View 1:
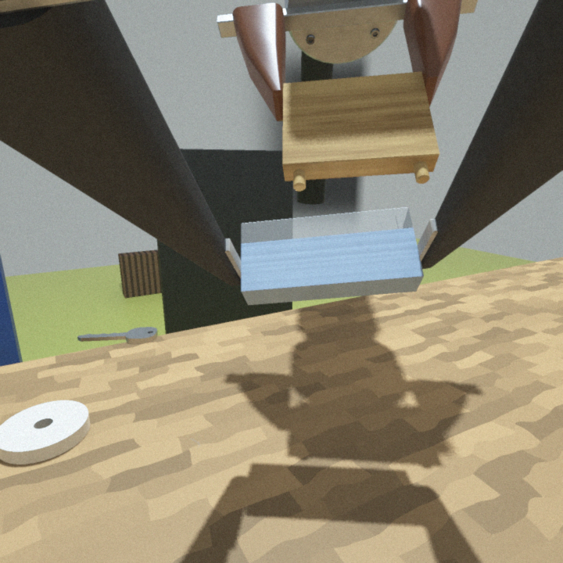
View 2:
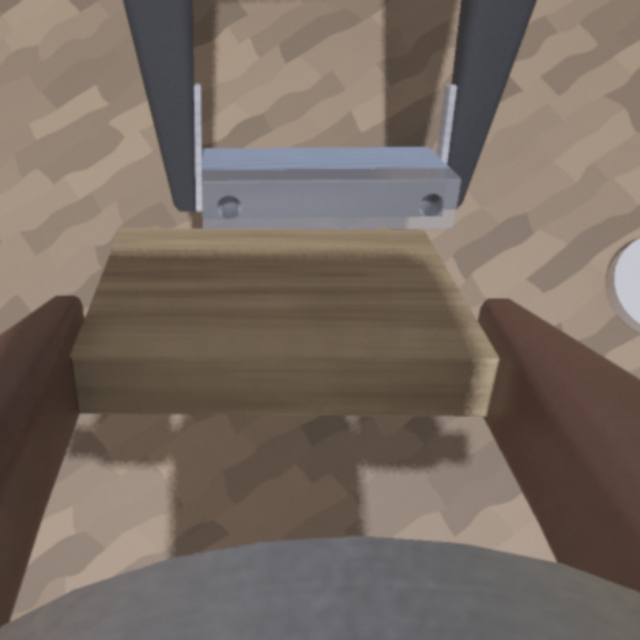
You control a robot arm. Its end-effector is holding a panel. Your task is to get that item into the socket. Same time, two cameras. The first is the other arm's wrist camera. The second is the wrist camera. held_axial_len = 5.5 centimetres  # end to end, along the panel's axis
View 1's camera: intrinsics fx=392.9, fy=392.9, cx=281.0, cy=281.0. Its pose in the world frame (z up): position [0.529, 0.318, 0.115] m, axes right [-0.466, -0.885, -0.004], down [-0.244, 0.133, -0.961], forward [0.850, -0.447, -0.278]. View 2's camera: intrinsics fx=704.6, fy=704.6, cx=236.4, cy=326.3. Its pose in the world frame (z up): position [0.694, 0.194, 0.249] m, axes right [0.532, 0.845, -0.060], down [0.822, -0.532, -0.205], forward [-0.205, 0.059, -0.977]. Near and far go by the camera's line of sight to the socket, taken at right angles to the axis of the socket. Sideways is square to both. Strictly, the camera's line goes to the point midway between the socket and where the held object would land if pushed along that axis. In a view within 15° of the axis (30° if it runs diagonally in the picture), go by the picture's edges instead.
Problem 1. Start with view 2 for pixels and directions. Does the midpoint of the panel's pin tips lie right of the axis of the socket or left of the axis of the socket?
Left
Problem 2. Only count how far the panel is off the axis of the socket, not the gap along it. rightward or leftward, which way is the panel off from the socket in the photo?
leftward
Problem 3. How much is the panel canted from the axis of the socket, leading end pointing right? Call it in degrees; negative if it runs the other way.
+3
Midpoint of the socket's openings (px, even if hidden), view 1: (323, 224)
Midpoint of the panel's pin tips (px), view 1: (360, 184)
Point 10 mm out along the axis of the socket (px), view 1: (321, 202)
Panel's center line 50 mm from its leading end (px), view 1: (351, 94)
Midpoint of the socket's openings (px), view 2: (330, 206)
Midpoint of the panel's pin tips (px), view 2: (269, 236)
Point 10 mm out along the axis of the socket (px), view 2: (338, 222)
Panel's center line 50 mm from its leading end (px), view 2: (281, 369)
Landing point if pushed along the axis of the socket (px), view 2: (263, 208)
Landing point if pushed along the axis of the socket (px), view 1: (366, 220)
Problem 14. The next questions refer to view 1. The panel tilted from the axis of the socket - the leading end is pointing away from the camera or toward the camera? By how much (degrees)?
Toward, 1°
